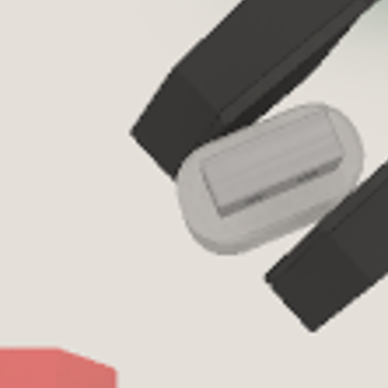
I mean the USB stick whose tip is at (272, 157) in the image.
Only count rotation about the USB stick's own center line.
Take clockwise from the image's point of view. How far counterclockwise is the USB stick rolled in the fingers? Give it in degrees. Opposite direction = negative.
-19
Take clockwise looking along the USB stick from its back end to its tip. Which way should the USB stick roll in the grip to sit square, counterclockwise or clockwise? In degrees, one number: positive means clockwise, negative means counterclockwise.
19
